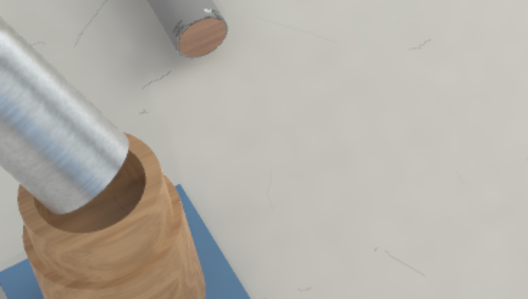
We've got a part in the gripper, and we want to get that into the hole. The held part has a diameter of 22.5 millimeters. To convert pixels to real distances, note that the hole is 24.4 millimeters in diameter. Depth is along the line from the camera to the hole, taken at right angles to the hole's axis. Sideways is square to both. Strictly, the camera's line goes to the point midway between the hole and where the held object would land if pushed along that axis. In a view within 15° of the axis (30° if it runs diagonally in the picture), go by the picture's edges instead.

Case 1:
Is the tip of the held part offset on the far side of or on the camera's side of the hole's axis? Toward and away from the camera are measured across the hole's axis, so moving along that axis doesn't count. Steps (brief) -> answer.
Bottom at [87, 172], hole at [89, 186]
Gap along the axis ≈ 6.3 mm
Pushed straight in, it lands at [93, 189]
Its miss has a component of 3.8 px towards the camera
Scale that way ≈ 3.61 px/mm
Offset = 3.8 / 3.61 = 1.1 mm
=> Camera's side

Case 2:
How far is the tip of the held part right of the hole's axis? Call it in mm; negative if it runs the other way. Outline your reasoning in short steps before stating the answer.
Bottom at [87, 172], hole at [89, 186]
Gap along the axis ≈ 6.3 mm
Pushed straight in, it lands at [93, 189]
Its miss has a component of 2.8 px right
Scale that way ≈ 4.72 px/mm
Offset = 2.8 / 4.72 = 0.6 mm
=> 0.6

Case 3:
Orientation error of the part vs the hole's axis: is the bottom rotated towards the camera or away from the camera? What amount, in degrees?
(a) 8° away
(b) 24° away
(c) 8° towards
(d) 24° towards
d

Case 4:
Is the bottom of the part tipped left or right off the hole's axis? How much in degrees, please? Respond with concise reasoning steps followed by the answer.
Bottom at [87, 172]
20 mm back along its center line: [24, 113]
If it were straight, that would be at [67, 116]
The difference has a component of 40.2 px left
At about 4.91 px/mm, that's 40.2 / 4.91 = 8.2 mm
Its back end leans asin(8.2 / 20) = 24° that way, so its bottom points right
=> 24° right

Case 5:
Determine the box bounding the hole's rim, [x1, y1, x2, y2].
[33, 142, 145, 233]

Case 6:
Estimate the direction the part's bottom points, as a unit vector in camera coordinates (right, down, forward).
[0.55, 0.66, 0.51]

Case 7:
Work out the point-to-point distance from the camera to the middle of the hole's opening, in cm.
51.1 cm

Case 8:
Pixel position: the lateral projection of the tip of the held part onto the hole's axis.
[83, 169]
